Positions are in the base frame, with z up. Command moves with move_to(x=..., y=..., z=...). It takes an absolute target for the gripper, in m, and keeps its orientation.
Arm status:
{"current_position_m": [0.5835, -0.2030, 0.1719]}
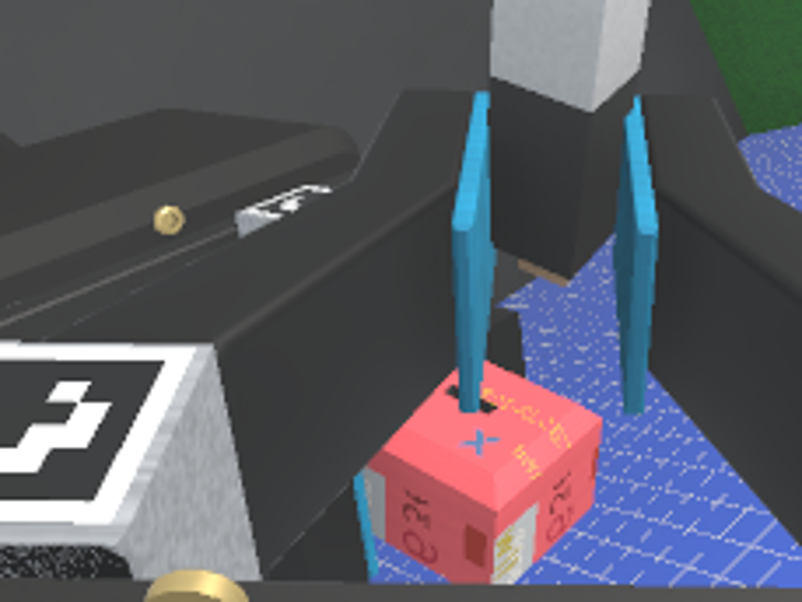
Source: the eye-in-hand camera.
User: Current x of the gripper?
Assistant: 0.5835

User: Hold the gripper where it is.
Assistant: move_to(x=0.5835, y=-0.2030, z=0.1719)
